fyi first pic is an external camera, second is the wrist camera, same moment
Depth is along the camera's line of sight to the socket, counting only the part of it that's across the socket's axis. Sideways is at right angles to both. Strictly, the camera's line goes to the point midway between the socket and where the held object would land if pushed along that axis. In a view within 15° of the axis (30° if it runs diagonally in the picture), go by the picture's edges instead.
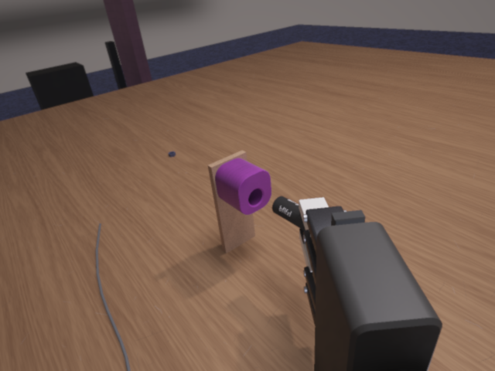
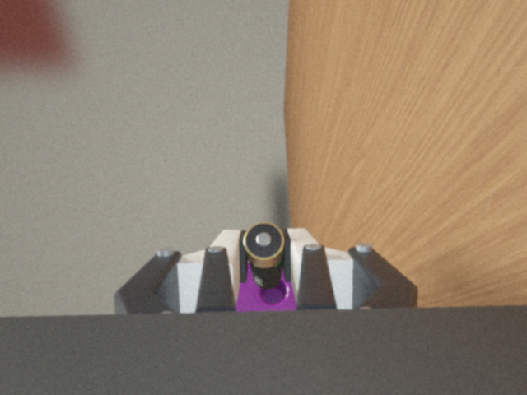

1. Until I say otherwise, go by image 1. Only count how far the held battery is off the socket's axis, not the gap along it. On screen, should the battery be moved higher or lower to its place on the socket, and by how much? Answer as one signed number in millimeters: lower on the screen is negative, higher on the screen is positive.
-4 mm
